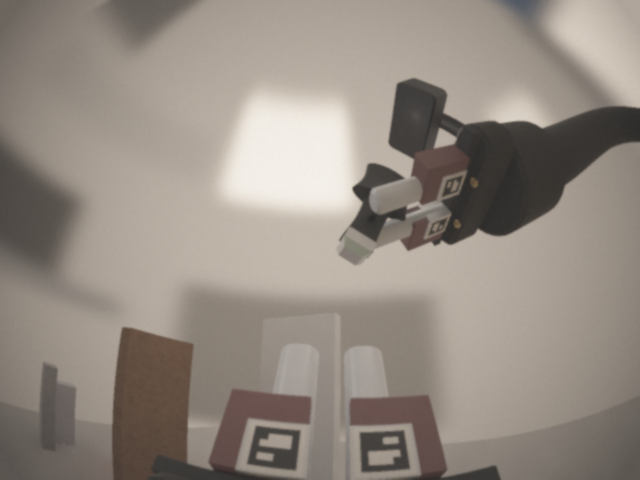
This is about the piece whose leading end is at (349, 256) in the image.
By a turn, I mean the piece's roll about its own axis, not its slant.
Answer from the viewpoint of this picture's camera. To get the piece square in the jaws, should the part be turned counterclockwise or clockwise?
Counterclockwise
